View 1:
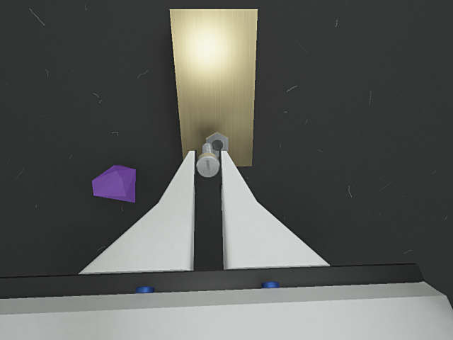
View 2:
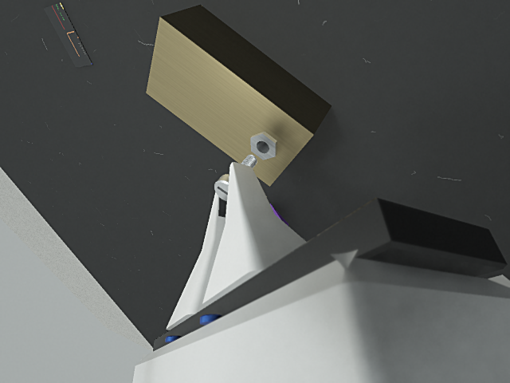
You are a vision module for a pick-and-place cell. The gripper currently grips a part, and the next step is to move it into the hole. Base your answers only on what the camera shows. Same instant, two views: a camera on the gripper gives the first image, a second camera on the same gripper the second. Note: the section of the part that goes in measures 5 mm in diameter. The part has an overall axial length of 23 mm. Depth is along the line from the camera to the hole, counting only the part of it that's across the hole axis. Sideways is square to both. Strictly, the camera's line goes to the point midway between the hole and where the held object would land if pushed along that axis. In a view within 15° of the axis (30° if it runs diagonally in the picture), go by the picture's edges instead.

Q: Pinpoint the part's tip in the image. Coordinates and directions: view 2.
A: [252, 159]
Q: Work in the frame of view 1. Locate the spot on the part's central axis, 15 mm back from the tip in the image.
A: [207, 160]
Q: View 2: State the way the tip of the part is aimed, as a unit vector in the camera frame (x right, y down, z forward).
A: [0.43, -0.59, 0.68]
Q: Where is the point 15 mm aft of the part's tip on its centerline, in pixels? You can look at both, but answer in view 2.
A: [234, 180]
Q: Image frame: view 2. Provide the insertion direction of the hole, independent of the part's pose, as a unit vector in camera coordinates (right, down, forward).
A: [0.43, -0.60, 0.67]
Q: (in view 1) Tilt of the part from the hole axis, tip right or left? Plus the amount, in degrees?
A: 1 degree left
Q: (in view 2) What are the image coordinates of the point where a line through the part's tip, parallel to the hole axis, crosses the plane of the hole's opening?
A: [256, 154]
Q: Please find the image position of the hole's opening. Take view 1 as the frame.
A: [217, 145]
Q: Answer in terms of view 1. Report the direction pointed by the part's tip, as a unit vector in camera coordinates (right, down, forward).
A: [-0.09, -0.43, 0.90]
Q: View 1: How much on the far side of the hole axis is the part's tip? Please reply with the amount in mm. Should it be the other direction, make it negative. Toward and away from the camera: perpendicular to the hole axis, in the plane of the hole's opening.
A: -0.6
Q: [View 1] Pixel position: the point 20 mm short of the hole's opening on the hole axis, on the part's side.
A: [218, 161]
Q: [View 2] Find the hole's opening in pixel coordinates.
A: [262, 147]
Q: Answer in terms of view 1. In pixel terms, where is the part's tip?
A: [207, 147]
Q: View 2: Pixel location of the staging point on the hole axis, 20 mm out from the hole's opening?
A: [240, 174]
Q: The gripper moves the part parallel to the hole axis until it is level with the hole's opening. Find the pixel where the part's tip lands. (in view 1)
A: [207, 144]
